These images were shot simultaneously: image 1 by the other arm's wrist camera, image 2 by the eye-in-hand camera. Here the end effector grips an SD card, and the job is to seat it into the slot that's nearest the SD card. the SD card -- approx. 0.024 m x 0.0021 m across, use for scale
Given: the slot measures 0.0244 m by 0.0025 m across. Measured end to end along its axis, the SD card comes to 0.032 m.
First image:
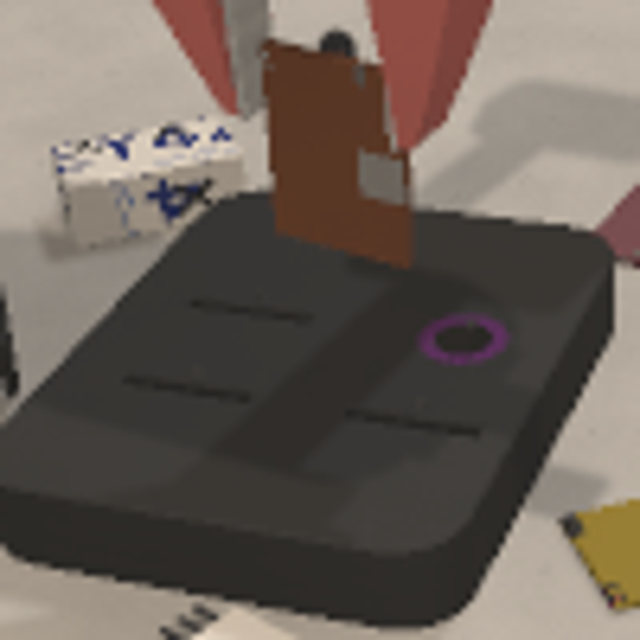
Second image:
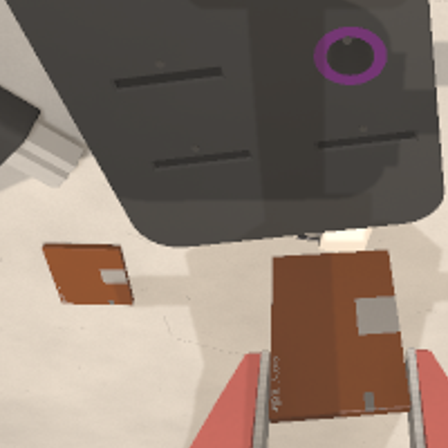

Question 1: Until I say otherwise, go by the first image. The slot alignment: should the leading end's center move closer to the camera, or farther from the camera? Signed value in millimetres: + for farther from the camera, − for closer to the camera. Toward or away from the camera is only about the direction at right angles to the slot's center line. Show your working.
The first image: leading end at x=343, y=247, slot at x=410, y=421
The second image: leading end at x=331, y=255, slot at x=365, y=141
Let g be the gap along the axis, d the offset away from the first image's camera, and s the offset to the right in the first image
s ≈ -7.9 mm
In the first image it looks 28.0 mm out along the axis: 0.83 g + 0.56 d + 0.01 s = 28.0
In the second image it looks 23.2 mm out along the axis: 0.71 g - 0.61 d - 0.35 s = 23.2
Solving: g = 31.6 mm, d = 3.3 mm
Final answer: -3.3

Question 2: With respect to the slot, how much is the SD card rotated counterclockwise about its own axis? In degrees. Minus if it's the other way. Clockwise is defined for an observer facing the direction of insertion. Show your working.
Across its leading end, its midline runs from x=279, y=229 to x=410, y=266
Matched to the slot, that would run from x=273, y=235 to x=415, y=260
So it's rolled about 9° clockwise
Final answer: -9

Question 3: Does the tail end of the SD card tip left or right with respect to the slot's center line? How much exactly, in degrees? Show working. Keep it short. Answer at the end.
Leading end at x=343, y=247
30 mm back along its center line: x=333, y=68
If it were straight, that would be at x=323, y=66
The difference has a component of 10.4 px right
At about 6.83 px/mm, that's 10.4 / 6.83 = 1.5 mm
Its tail end leans asin(1.5 / 30) = 3° that way, so its leading end points left
Final answer: 3 degrees right
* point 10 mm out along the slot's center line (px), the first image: x=406, y=370
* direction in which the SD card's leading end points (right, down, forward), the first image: [-0.02, 0.76, 0.65]
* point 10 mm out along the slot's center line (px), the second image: x=367, y=172
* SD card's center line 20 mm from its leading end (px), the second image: x=336, y=347
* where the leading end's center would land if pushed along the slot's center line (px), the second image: x=331, y=146
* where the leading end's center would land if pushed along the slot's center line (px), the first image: x=362, y=414
